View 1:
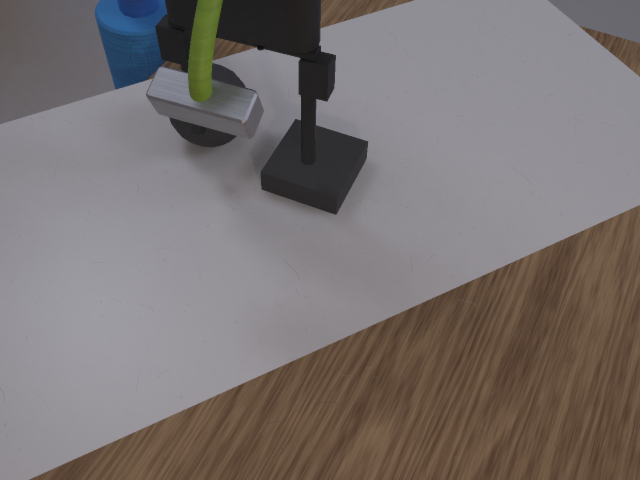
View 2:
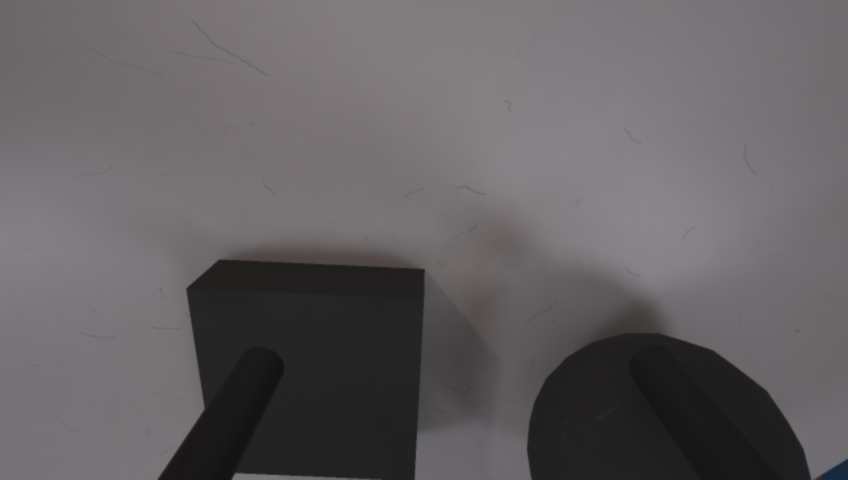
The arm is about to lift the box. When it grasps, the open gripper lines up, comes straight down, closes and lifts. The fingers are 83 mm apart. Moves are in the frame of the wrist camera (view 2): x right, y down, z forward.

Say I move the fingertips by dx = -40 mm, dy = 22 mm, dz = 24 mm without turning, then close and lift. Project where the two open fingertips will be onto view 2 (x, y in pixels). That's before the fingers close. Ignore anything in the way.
(177, 413) and (454, 412)

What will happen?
The fingers miss it, and close on air.
